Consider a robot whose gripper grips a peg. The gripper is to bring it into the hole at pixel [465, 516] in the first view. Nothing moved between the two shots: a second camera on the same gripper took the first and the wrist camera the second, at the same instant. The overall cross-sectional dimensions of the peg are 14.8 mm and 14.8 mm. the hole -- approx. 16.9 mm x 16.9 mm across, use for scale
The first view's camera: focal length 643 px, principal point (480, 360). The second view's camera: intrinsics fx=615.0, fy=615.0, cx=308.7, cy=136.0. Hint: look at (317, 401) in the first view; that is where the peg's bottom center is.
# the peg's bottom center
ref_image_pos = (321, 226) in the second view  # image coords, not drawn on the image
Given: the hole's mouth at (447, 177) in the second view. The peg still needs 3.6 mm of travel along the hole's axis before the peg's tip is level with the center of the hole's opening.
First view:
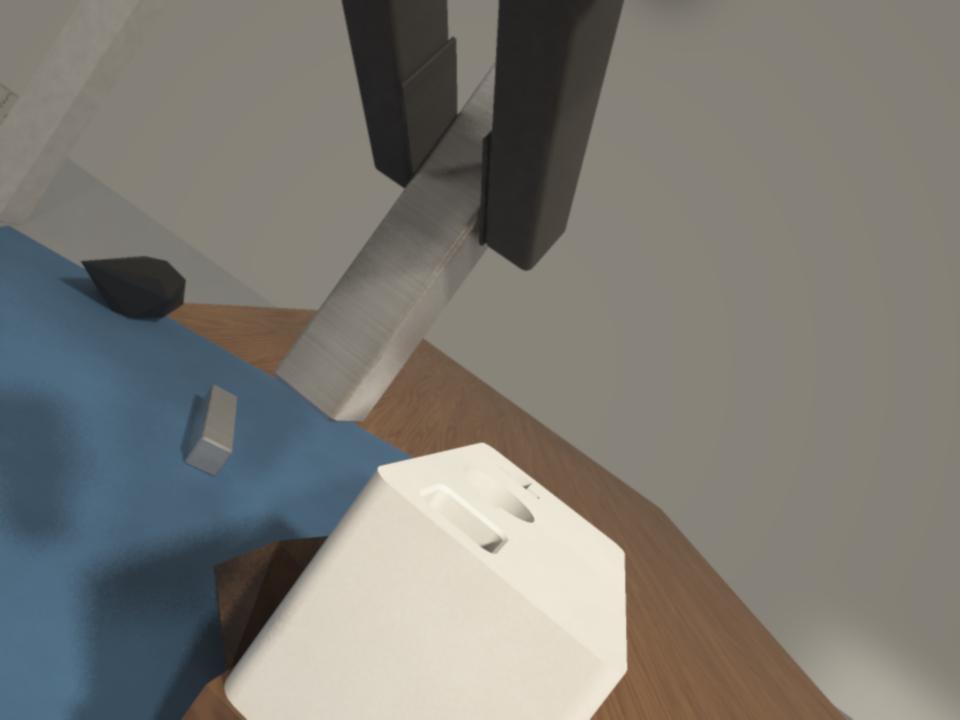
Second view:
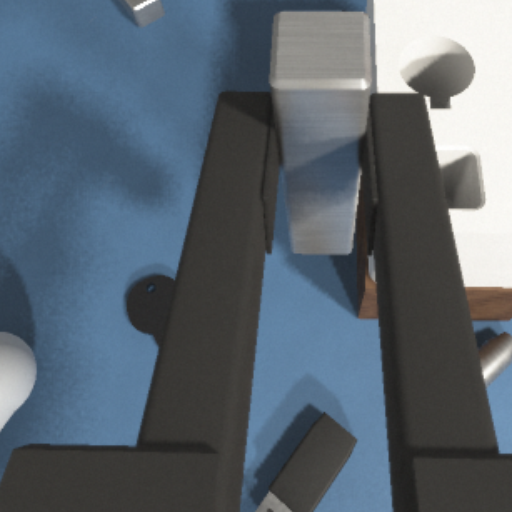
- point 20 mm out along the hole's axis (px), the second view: (463, 141)

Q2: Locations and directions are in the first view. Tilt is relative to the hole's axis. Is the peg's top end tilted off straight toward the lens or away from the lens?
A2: Away from the lens, 2 degrees.
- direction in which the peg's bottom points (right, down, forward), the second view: [0.02, 0.51, 0.86]

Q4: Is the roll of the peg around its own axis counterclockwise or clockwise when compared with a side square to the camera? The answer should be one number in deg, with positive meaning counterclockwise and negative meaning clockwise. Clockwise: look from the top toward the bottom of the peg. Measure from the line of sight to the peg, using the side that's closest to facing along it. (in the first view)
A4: -22

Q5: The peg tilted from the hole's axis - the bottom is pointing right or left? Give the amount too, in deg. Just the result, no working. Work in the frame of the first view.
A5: 0 deg

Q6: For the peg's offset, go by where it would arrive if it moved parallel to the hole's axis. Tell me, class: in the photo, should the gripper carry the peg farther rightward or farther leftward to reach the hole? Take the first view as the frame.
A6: It should carry it farther rightward.

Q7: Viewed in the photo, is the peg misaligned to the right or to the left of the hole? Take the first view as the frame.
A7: Left
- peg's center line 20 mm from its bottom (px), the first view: (380, 313)
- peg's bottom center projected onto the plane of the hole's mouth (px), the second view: (321, 231)

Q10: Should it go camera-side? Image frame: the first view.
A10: No.

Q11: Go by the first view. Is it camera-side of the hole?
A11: Yes.
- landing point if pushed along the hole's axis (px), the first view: (306, 416)
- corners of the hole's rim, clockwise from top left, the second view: (413, 148), (476, 149), (483, 207), (417, 206)
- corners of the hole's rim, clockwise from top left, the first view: (419, 495), (443, 484), (506, 535), (490, 553)
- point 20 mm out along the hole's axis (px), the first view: (525, 435)
